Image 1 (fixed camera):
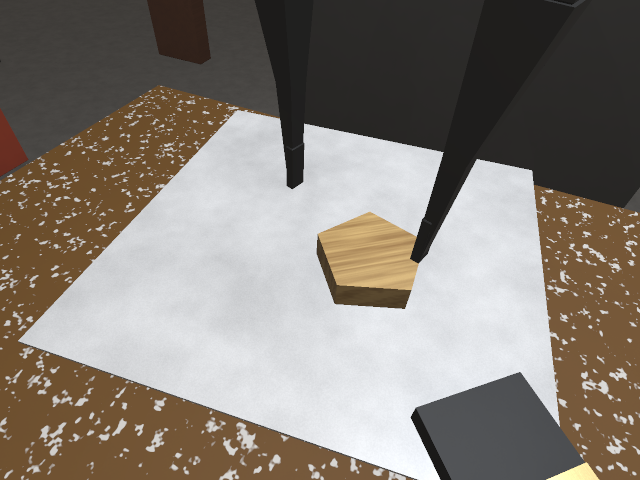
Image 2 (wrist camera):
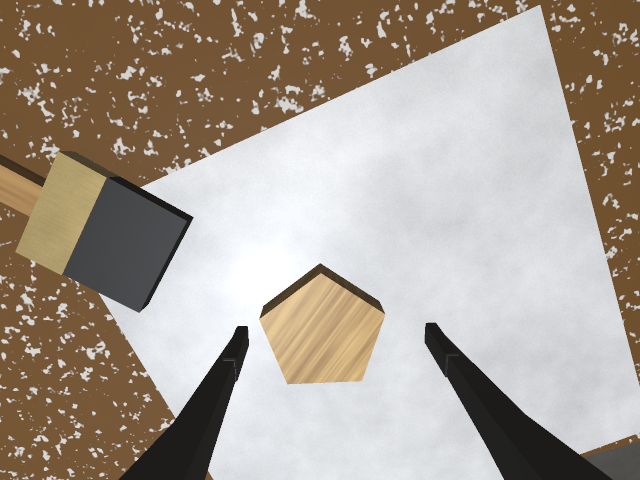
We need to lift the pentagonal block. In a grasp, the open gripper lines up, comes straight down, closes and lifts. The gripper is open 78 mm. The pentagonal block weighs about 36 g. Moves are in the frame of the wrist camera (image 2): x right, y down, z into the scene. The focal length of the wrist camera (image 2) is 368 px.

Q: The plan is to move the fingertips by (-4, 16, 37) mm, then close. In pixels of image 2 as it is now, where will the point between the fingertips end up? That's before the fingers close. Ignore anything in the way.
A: (327, 345)

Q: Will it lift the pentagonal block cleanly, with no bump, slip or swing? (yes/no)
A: no

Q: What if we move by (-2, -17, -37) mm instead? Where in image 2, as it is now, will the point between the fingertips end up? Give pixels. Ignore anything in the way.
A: (337, 312)

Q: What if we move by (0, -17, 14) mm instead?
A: (335, 292)

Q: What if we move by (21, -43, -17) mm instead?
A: (391, 236)

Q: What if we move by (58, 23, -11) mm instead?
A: (477, 396)

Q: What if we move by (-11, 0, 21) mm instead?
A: (314, 323)

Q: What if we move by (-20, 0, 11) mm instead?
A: (293, 328)

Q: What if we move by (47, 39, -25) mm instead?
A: (464, 455)
